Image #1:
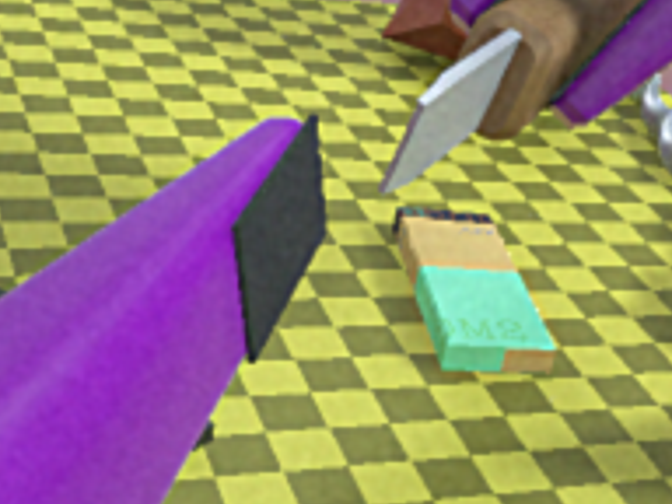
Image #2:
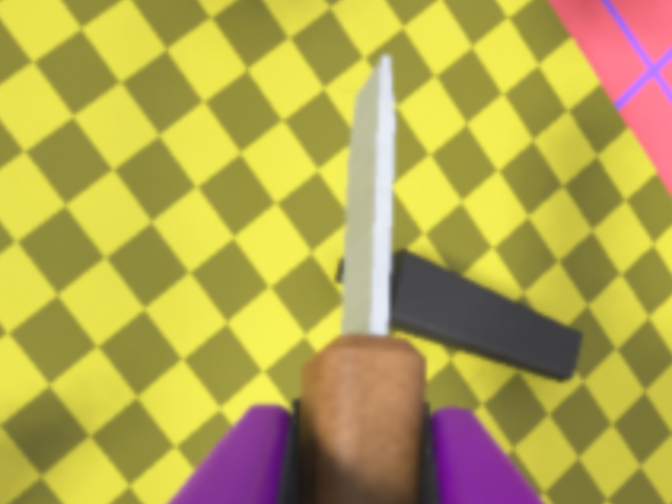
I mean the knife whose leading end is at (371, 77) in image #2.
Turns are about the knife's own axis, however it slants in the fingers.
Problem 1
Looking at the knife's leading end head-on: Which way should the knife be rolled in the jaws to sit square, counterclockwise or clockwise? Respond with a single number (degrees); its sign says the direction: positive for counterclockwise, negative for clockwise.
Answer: -13

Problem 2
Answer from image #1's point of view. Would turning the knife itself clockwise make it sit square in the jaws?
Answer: Yes
